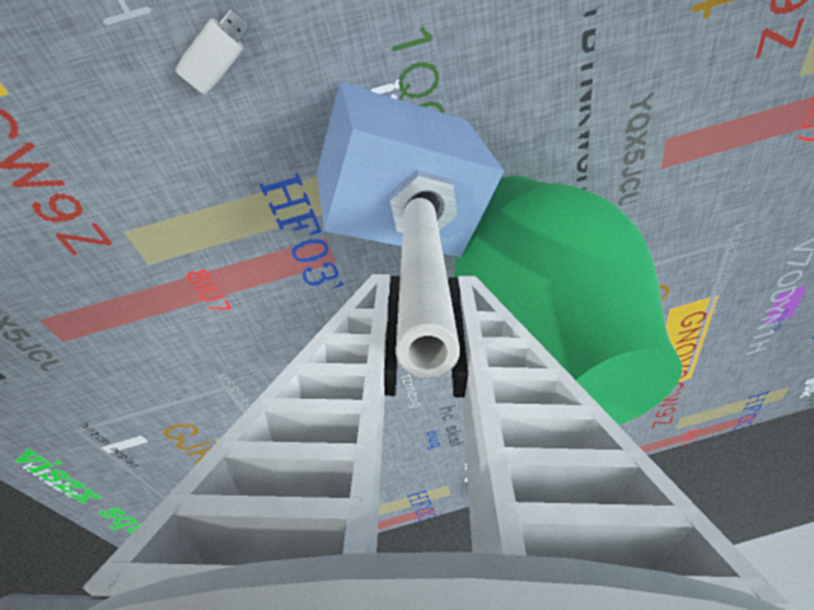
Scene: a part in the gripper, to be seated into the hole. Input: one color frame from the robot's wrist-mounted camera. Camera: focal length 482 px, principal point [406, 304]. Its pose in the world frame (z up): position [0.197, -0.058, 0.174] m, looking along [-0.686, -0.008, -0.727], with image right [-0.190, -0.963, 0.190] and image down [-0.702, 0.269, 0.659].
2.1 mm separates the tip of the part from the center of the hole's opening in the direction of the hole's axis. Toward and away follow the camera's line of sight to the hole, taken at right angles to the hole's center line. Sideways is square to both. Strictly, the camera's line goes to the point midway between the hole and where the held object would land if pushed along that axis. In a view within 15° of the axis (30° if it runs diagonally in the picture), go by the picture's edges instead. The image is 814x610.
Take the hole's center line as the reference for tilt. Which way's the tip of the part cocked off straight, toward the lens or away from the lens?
Away
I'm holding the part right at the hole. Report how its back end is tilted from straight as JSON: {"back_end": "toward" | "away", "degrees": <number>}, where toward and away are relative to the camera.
{"back_end": "toward", "degrees": 20}
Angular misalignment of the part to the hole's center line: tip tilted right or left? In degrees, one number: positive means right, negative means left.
4
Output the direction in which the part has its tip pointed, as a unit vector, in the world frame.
[-0.33, -0.13, -0.94]
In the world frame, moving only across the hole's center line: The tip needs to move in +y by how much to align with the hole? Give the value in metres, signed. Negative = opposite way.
-0.0023
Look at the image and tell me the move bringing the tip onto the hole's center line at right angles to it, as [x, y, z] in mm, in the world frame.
[0.1, -2.3, 0.0]
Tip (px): [419, 213]
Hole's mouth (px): [424, 208]
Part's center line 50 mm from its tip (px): [422, 262]
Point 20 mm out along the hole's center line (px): [437, 240]
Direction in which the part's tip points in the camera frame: [0.01, -0.42, 0.91]
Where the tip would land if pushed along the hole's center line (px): [418, 210]
